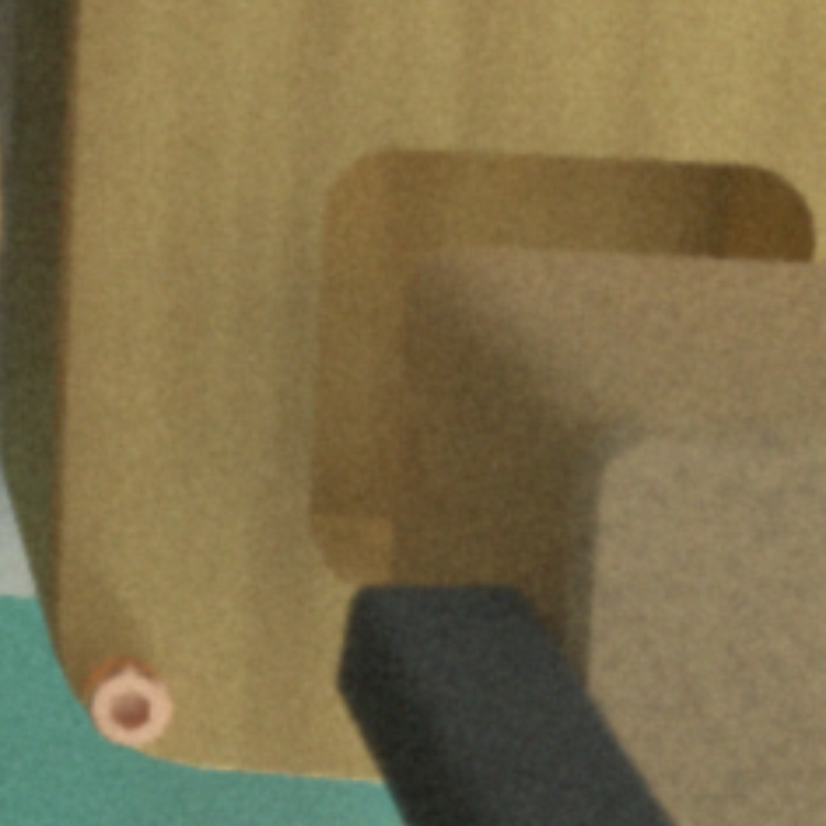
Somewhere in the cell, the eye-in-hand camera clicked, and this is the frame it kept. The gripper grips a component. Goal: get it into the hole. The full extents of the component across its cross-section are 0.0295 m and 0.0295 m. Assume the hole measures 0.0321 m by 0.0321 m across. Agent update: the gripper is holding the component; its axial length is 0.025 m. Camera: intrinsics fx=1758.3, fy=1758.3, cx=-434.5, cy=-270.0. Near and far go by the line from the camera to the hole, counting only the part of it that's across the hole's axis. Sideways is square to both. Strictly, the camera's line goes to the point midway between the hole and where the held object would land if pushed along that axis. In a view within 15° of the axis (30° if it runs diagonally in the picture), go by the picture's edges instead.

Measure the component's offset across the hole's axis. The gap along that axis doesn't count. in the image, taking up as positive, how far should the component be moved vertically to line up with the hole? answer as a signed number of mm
+1 mm

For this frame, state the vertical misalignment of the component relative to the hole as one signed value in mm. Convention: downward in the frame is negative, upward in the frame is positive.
-1 mm

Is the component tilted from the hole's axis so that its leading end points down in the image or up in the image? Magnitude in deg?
0°

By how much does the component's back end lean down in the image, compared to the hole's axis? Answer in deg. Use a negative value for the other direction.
0
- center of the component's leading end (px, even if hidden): [633, 477]
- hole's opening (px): [557, 382]
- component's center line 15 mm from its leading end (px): [769, 613]
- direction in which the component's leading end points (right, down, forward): [0.10, -0.08, 0.99]
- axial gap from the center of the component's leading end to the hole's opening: 11 mm
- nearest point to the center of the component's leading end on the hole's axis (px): [636, 459]
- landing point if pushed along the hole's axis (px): [554, 398]
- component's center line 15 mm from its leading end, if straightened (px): [769, 613]
